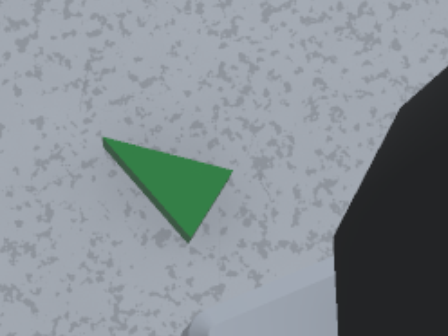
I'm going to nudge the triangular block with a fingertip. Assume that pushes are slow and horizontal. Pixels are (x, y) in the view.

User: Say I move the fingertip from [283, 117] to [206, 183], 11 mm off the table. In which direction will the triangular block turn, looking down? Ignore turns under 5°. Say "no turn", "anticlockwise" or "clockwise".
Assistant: clockwise
